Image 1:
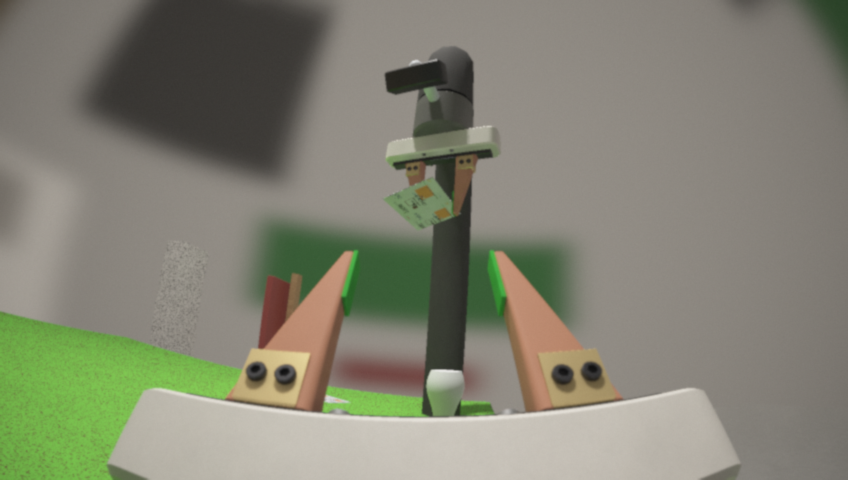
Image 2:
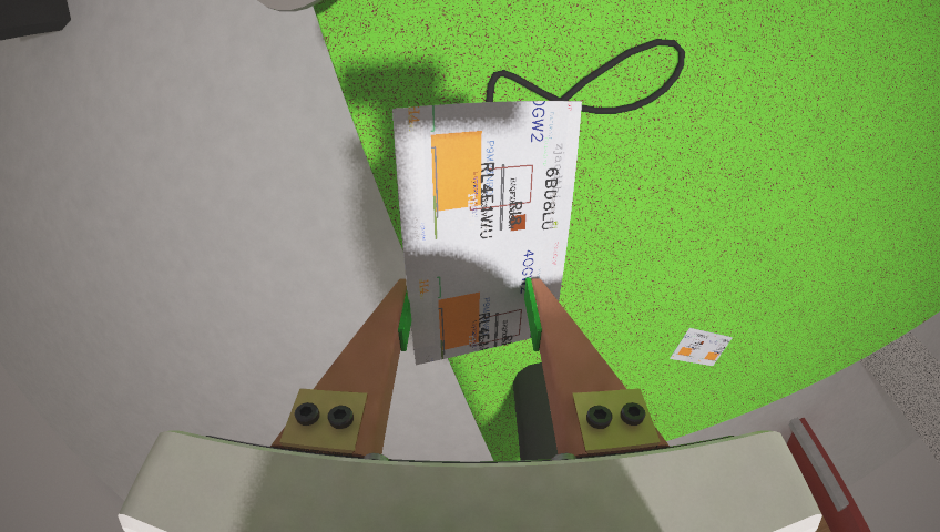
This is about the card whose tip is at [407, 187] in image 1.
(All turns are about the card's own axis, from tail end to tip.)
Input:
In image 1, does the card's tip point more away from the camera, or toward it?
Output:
toward

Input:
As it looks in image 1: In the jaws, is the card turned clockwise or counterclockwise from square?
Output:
counterclockwise
